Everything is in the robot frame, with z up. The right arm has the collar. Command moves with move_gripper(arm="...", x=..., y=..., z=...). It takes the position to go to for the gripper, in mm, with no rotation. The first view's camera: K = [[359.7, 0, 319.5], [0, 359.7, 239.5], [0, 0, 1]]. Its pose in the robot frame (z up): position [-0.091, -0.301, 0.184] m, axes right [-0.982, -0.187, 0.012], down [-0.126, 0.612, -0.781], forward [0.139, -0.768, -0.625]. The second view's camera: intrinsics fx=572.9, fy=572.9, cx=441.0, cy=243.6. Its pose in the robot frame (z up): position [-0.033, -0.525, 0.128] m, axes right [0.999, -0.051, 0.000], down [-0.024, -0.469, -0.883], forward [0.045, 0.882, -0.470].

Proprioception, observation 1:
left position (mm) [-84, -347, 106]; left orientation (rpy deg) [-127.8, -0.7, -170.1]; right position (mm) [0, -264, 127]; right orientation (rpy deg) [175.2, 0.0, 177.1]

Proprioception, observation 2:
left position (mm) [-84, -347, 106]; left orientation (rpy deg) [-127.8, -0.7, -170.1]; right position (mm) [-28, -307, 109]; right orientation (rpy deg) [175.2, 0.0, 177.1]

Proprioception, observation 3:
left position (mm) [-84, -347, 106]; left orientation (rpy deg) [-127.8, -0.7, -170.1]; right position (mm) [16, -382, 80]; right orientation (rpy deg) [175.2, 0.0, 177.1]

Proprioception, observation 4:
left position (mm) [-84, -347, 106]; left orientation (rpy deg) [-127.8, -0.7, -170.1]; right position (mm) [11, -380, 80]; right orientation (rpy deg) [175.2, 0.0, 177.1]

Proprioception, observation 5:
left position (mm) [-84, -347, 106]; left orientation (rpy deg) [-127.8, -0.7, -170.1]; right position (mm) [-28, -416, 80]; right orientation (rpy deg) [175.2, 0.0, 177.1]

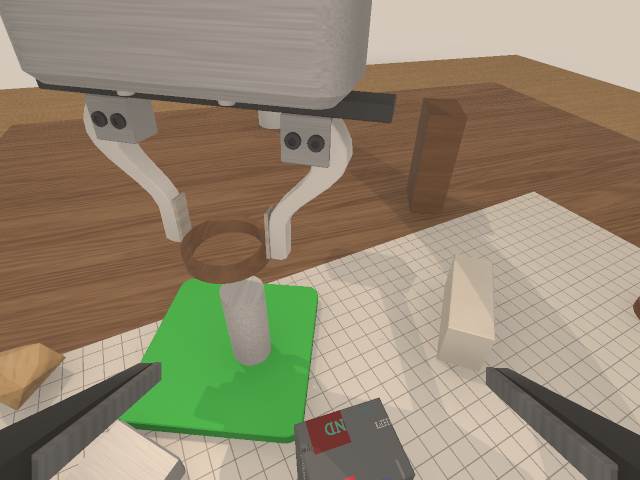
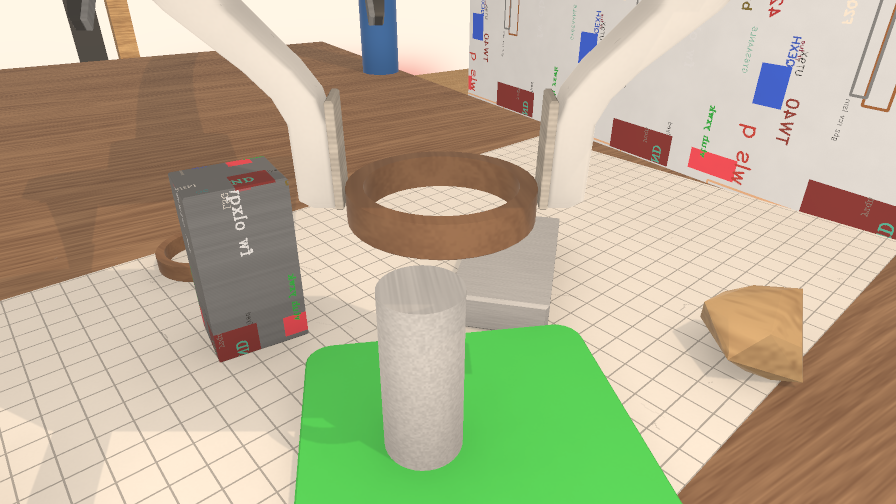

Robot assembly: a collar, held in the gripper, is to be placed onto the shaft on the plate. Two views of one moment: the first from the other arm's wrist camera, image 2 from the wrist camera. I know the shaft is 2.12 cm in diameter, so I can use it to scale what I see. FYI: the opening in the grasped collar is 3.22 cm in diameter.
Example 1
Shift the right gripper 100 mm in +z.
move_gripper(arm="right", x=-28, y=-416, z=180)
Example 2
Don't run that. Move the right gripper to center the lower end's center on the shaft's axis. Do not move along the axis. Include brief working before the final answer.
Now at [-28, -416, 80]
Move by [-5, 3, 0]
x: -28 - 5 = -33
y: -416 + 3 = -413
z: 80 + 0 = 80
Answer: move_gripper(arm="right", x=-33, y=-413, z=80)
